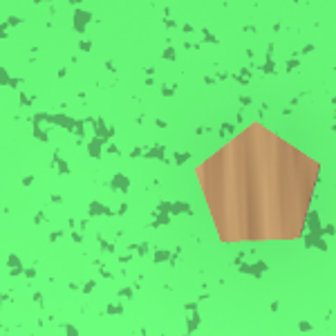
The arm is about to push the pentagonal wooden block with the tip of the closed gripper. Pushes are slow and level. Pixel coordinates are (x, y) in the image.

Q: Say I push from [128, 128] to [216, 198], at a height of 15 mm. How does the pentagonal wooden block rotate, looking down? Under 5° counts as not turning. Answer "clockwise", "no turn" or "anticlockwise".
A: anticlockwise
